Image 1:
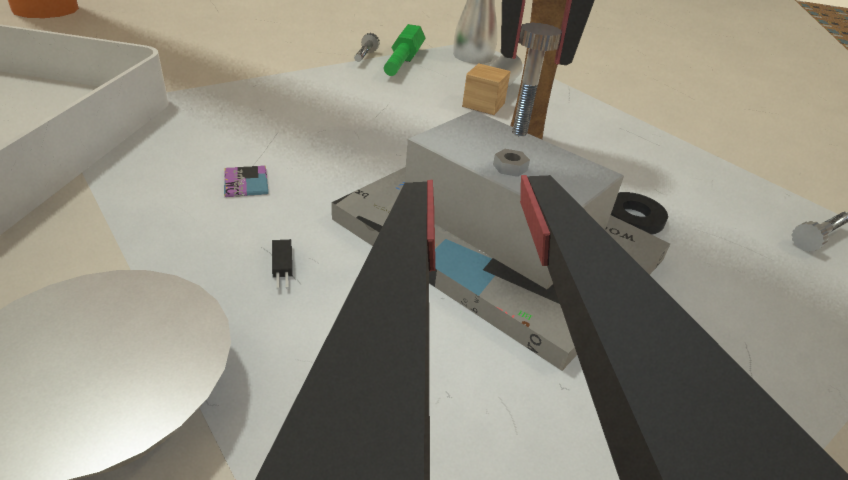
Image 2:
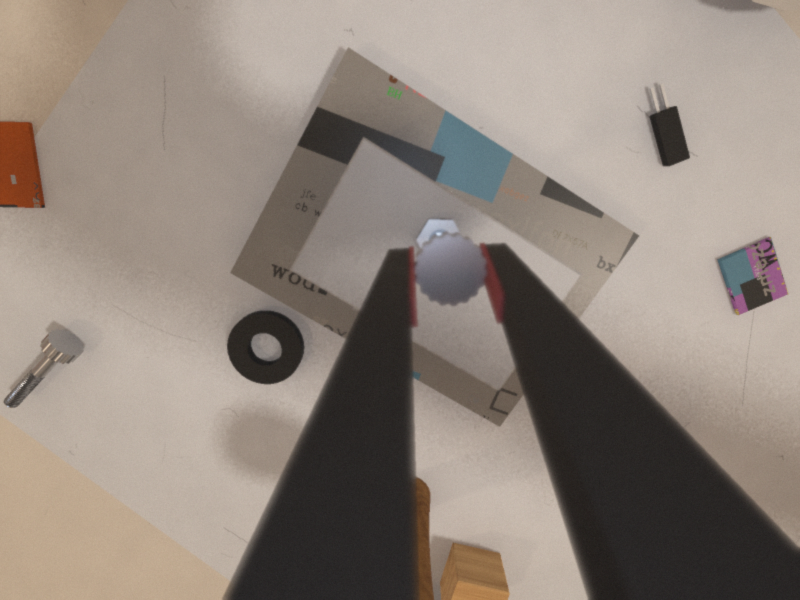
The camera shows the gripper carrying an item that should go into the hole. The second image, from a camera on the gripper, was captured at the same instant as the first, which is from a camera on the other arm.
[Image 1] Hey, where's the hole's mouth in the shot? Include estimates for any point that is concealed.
(512, 156)
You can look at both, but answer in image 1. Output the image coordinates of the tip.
(519, 133)
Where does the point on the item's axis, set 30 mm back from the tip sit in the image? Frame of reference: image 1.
(535, 56)
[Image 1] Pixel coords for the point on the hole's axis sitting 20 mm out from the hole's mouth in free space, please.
(522, 110)
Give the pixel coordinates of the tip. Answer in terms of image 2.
(439, 243)
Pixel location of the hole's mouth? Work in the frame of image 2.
(440, 240)
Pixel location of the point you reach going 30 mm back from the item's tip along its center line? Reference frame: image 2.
(447, 262)
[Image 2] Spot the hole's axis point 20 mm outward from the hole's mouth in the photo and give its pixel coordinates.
(444, 250)
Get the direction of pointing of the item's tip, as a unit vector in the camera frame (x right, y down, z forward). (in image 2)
[0.02, -0.25, 0.97]
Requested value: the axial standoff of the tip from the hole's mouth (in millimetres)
11 mm
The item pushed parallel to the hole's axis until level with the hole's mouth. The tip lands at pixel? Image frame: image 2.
(437, 238)
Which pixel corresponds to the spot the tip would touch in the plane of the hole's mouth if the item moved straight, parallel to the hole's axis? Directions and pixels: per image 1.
(514, 158)
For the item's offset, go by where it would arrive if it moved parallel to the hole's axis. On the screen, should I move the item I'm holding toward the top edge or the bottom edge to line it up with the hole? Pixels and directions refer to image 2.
bottom
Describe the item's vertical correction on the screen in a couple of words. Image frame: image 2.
Move it down
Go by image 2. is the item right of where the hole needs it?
no
